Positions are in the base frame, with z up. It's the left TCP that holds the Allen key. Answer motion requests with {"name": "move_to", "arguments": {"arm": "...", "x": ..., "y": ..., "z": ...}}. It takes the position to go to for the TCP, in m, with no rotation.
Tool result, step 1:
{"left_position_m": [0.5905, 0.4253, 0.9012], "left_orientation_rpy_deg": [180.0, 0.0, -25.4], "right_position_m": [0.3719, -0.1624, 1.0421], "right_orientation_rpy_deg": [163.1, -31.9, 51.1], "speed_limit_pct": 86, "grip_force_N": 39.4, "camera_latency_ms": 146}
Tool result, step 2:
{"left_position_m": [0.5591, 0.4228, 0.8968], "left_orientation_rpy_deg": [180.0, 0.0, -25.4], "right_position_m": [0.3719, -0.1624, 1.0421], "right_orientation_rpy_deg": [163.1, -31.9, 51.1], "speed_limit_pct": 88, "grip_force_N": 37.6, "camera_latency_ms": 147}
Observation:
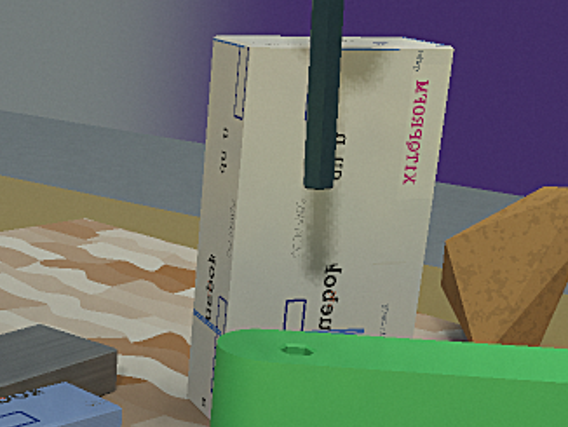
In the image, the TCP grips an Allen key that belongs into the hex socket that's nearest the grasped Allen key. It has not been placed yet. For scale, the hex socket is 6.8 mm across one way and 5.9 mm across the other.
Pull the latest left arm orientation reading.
[180.0, 0.0, -25.4]
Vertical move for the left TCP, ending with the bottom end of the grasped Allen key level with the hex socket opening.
{"name": "move_to", "arguments": {"arm": "left", "x": 0.5591, "y": 0.4228, "z": 0.8654}}
